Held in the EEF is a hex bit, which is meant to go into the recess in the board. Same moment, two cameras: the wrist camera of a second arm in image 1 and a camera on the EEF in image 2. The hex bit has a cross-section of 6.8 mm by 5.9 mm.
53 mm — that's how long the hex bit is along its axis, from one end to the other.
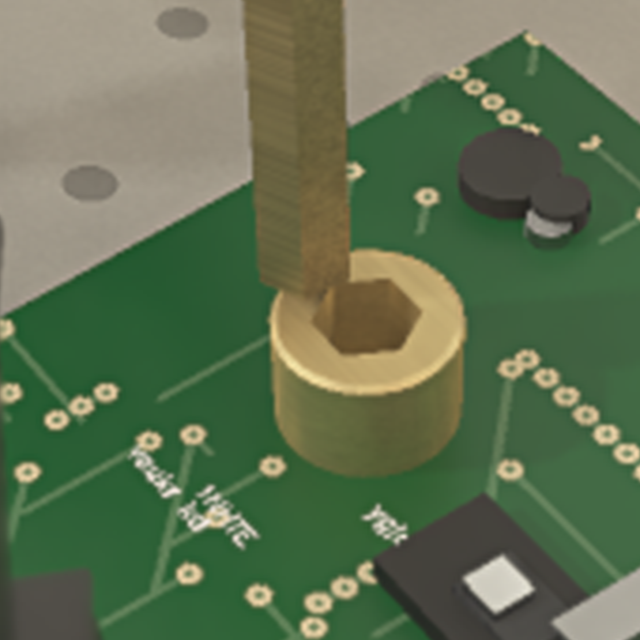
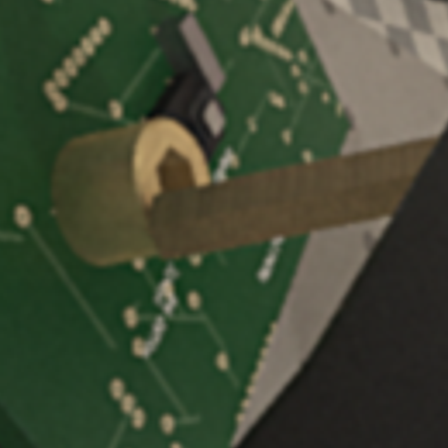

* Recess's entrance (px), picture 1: [366, 316]
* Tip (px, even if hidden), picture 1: [305, 266]
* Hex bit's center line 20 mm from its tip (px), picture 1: [295, 45]
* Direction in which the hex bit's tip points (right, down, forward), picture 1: [0.17, 0.62, 0.77]
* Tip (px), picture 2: [165, 226]
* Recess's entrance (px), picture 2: [178, 183]
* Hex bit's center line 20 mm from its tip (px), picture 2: [367, 186]
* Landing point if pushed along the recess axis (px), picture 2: [160, 227]
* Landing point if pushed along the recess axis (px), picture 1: [305, 271]
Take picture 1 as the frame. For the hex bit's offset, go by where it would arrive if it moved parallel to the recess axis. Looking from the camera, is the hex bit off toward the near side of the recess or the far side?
Far side
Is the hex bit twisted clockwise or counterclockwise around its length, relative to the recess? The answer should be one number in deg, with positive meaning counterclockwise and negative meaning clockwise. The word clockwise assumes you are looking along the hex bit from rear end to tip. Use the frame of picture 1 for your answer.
23
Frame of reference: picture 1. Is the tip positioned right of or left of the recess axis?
Left
